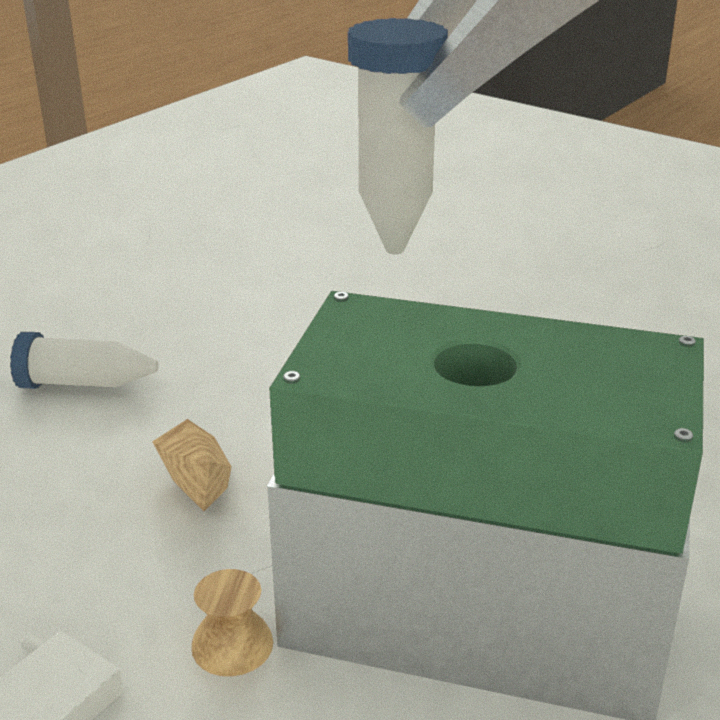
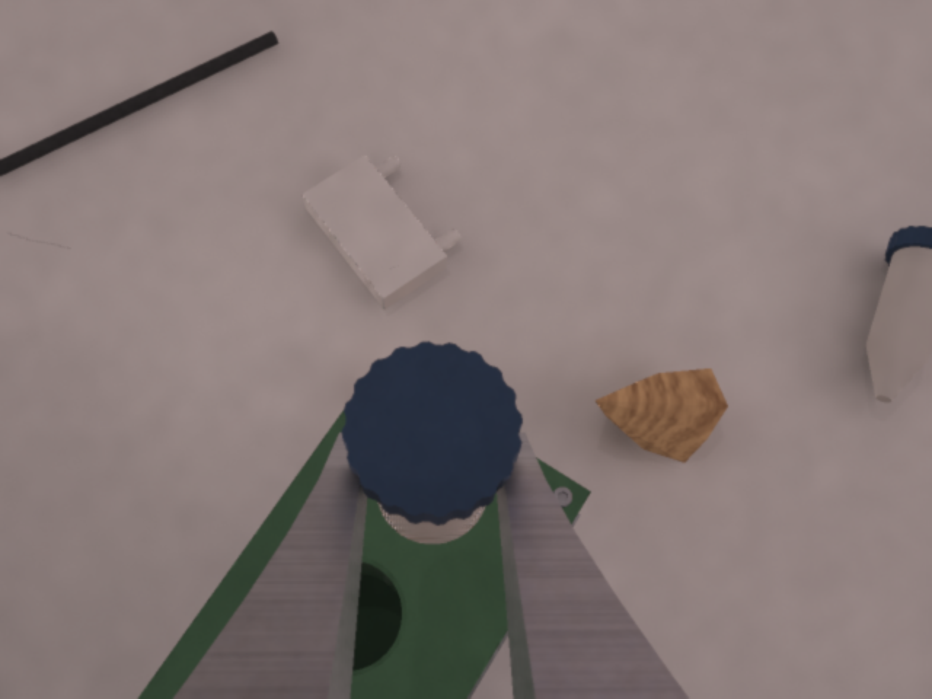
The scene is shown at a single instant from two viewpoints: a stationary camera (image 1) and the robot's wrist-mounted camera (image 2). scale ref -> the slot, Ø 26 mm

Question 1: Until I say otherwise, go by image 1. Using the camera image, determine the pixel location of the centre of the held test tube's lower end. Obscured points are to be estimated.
[394, 250]

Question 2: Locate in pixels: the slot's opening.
[475, 361]

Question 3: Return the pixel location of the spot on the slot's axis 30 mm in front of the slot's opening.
[480, 276]

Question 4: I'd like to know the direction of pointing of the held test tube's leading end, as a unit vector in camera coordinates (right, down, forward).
[0.00, 0.85, 0.52]

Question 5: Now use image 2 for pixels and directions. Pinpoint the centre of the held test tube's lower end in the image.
[432, 506]

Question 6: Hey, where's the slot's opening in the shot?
[347, 614]

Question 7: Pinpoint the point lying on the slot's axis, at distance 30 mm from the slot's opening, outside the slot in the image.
[336, 603]

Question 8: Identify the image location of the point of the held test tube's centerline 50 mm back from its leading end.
[432, 452]

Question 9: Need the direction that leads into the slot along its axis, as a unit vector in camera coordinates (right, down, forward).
[-0.03, 0.33, 0.94]

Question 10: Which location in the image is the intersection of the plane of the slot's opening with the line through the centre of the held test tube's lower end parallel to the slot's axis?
[432, 529]

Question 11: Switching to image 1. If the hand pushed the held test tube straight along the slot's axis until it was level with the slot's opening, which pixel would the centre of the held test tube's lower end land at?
[393, 340]

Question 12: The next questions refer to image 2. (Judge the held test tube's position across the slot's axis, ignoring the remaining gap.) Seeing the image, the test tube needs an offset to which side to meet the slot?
The left

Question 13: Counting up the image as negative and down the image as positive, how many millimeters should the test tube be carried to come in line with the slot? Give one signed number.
+20.4 mm

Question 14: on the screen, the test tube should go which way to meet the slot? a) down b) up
a
